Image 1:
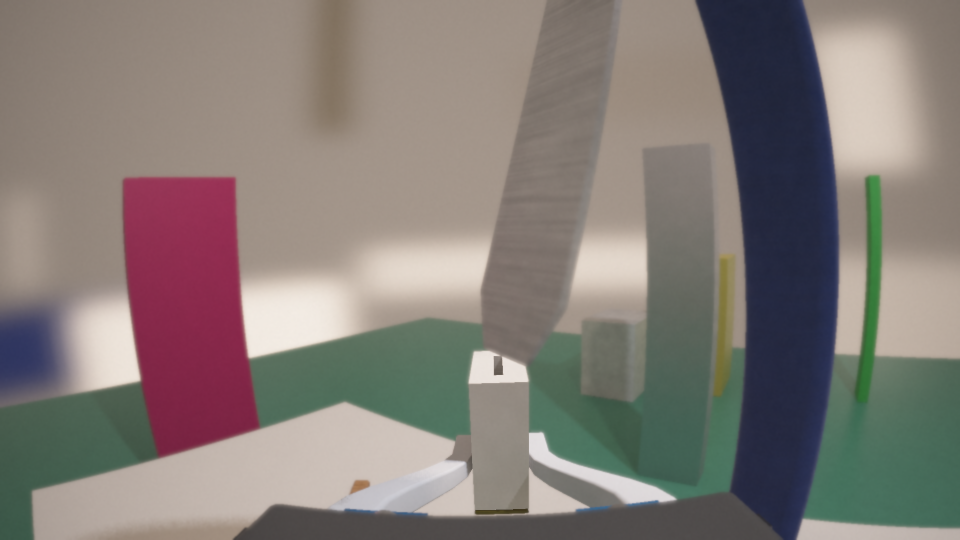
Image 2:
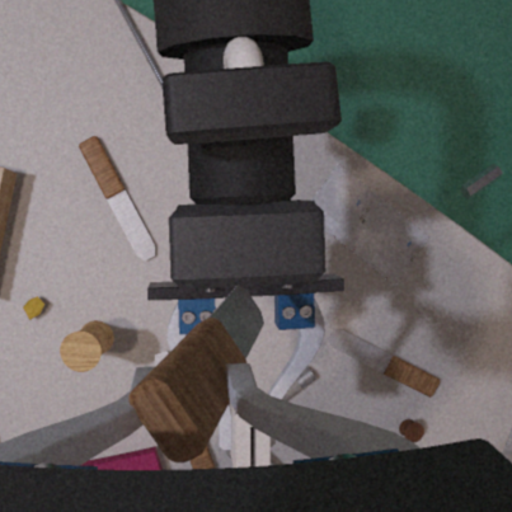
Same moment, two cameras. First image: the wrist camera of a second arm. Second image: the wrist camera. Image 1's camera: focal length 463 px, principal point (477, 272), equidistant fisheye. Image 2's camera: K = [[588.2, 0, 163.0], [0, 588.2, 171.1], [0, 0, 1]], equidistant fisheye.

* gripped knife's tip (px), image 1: (504, 356)
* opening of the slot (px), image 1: (498, 364)
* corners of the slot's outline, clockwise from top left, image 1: (493, 356), (502, 355), (503, 375), (493, 375)
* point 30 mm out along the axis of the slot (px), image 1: (494, 259)
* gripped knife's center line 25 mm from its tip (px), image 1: (545, 176)
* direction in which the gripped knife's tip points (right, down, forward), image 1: [-0.23, 0.97, -0.04]
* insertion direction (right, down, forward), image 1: [0.04, 1.00, 0.09]
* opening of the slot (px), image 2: (253, 447)
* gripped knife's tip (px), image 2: (253, 300)
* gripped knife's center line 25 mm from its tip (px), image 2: (242, 316)
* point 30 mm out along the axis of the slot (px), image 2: (260, 470)
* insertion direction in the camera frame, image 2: [0.04, 0.14, 0.99]
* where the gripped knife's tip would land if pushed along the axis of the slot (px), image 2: (247, 296)
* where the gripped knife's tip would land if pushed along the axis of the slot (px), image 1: (507, 493)

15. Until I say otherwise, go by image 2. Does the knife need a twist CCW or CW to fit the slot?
It needs a 32° twist CW.

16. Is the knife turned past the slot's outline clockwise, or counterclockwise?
counterclockwise

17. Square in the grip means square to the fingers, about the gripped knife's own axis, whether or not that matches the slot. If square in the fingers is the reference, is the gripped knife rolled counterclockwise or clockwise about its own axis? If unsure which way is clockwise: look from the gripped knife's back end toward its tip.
counterclockwise

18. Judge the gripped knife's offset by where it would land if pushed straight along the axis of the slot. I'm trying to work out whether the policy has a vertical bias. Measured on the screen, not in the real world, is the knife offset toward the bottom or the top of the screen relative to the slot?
Top

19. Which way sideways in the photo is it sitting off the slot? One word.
left

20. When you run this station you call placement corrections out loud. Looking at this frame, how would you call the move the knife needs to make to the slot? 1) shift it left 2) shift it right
2

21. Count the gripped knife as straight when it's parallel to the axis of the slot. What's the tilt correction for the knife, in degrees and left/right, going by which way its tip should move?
15° left

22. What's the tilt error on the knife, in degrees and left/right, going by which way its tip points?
15° right

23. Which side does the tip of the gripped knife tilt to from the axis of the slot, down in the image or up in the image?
up

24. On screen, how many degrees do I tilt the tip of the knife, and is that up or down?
8°, down

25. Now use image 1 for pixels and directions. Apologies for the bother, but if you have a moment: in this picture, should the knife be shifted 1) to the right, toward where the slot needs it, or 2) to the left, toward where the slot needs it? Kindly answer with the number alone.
2
